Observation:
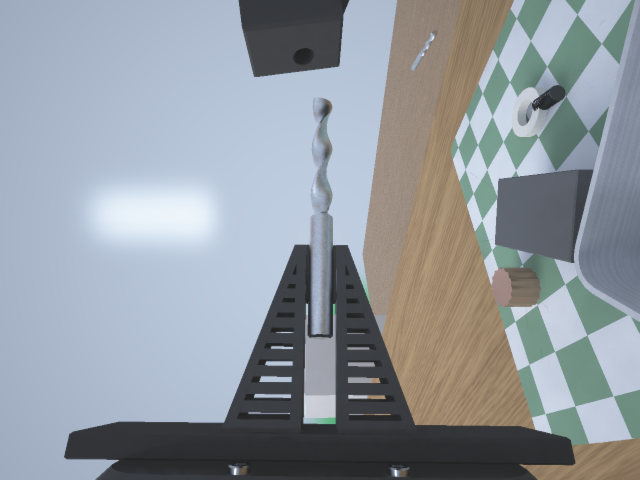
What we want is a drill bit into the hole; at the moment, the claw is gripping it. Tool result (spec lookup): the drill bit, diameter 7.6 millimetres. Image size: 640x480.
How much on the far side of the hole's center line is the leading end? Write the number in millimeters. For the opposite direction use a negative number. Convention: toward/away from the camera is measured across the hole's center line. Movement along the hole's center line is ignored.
1.8
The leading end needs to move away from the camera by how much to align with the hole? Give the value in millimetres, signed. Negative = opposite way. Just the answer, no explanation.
-1.8
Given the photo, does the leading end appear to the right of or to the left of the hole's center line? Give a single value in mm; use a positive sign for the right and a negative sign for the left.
4.0
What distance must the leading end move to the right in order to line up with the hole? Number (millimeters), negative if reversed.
-4.0
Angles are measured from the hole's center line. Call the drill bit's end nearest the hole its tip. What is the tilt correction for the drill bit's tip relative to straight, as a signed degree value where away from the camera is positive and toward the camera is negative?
-7°
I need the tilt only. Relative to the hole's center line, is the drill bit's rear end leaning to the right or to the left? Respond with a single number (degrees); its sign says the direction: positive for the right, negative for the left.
-9
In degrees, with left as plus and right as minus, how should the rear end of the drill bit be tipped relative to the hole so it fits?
-9°
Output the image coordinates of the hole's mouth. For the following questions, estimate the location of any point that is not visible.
[304, 57]
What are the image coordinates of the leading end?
[322, 101]
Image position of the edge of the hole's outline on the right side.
[314, 54]
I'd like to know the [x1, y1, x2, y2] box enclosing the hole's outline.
[293, 48, 314, 64]
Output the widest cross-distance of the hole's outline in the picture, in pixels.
21
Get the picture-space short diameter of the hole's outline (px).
16
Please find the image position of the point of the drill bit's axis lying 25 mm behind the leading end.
[322, 156]
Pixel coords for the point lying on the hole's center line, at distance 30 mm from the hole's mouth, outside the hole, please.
[315, 122]
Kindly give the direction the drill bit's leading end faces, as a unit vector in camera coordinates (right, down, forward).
[0.01, -0.93, 0.36]
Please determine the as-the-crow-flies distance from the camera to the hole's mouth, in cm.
15.9 cm
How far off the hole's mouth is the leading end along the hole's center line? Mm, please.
20.2 mm
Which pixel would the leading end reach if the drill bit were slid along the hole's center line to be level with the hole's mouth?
[314, 58]
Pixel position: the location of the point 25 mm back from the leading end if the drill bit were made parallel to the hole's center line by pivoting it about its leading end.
[333, 159]
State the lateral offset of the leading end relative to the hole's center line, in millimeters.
4.4
